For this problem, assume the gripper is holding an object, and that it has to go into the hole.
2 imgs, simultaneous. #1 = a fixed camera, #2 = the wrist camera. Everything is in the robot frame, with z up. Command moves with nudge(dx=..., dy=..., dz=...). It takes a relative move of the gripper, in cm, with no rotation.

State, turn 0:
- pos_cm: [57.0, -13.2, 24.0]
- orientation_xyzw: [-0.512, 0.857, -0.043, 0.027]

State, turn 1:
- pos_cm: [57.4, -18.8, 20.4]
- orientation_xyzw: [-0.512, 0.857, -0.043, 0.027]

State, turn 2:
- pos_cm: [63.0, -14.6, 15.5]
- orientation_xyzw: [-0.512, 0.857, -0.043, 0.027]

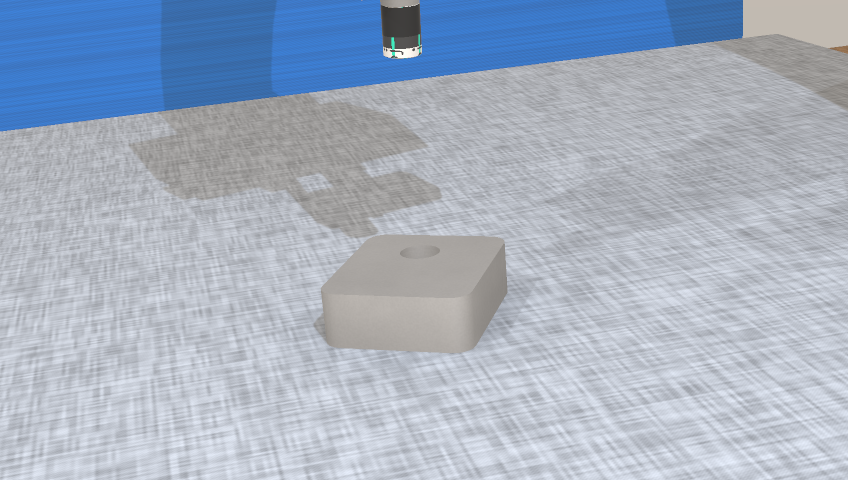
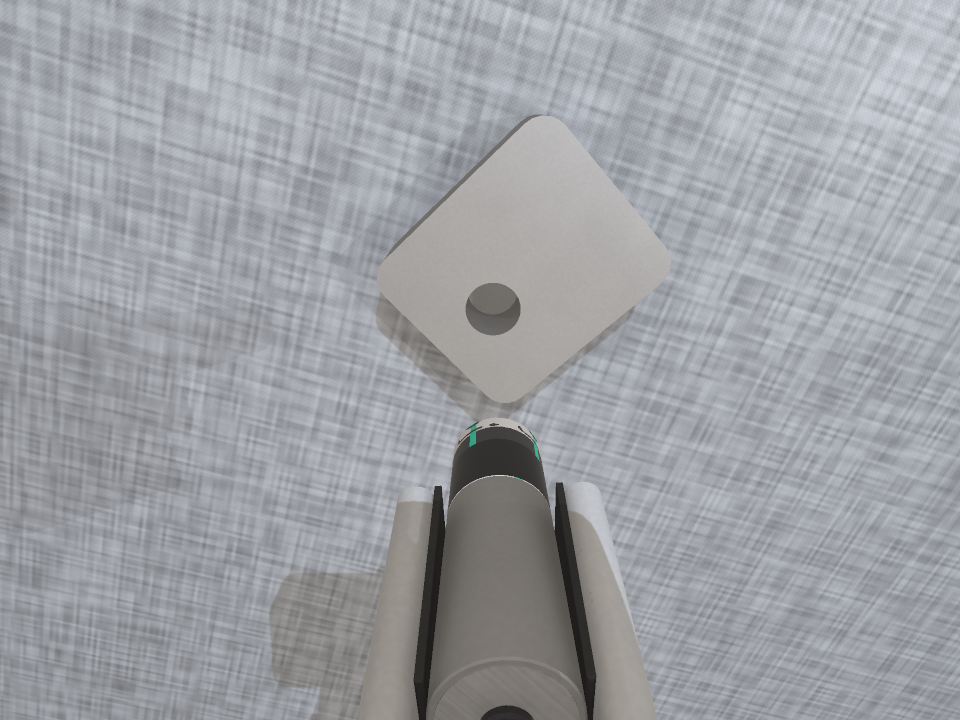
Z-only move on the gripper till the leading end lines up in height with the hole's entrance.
nudge(dx=0.0, dy=0.0, dz=-7.7)

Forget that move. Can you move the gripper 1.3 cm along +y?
nudge(dx=0.0, dy=1.3, dz=0.0)
